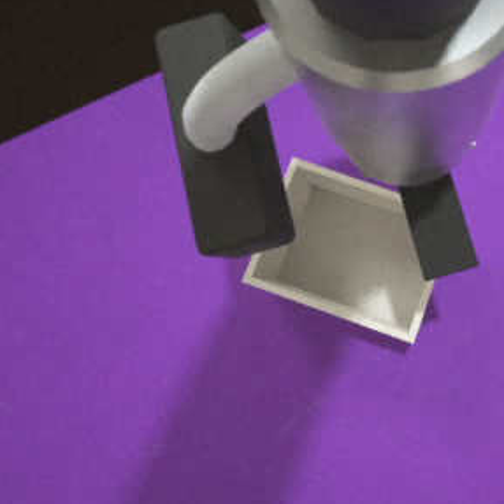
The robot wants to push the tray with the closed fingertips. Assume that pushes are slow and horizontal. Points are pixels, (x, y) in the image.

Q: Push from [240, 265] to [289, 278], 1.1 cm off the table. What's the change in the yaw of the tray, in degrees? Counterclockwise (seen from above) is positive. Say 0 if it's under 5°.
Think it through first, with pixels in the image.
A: In the image, it goes mostly right.
The center of mass is at [357, 252].
The push's line passes below the center of mass.
Pushing right, below the center of mass, turns it counterclockwise.
Answer: 16
